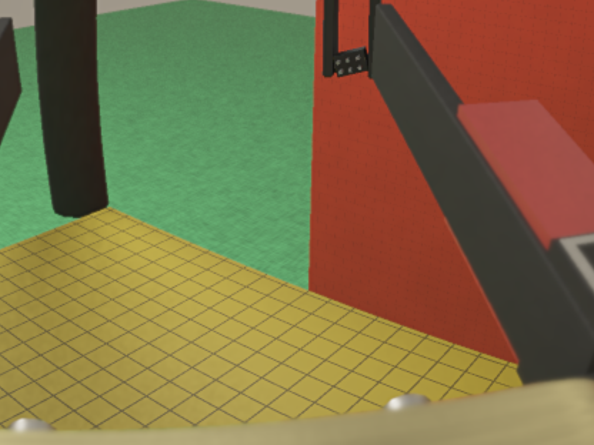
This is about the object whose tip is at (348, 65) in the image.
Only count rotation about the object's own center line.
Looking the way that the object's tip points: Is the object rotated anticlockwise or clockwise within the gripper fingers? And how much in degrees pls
Clockwise, 15°

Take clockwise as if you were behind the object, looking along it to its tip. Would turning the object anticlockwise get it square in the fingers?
Yes

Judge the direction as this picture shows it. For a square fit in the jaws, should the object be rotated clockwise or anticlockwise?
Clockwise

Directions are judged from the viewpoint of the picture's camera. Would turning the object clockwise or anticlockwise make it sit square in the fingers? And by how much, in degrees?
Clockwise, 15°
